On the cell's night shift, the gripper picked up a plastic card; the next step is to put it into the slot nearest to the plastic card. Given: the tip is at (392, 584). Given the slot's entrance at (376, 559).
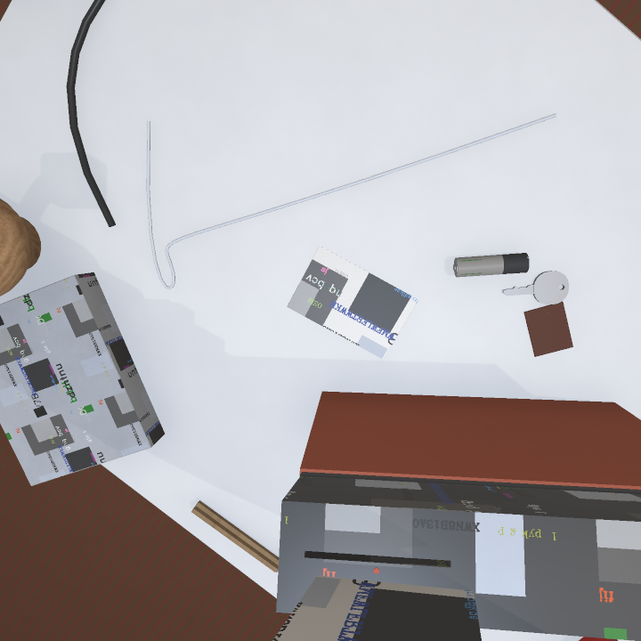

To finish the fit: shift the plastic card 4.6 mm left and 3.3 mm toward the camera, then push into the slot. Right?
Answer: No. Tilt the plastic card's back end 9° right, pivoting on its tip. Turn it 2° clockwise, as seen from its back end. Then make that move, and slide it straight in.
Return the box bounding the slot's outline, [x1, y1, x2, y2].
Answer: [304, 550, 450, 567]
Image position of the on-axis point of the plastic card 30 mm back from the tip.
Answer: (381, 626)
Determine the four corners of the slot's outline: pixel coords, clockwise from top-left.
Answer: (304, 550), (450, 560), (450, 567), (304, 557)
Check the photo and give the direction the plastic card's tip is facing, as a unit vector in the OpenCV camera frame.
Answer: [0.24, 0.16, 0.96]
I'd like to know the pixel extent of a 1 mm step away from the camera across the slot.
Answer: 2.8
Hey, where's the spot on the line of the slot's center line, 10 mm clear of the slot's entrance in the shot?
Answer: (377, 569)
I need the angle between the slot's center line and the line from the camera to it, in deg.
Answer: 18°
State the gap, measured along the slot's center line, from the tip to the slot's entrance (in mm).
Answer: 15.5 mm
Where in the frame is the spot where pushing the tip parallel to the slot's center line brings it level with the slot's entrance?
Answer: (389, 567)
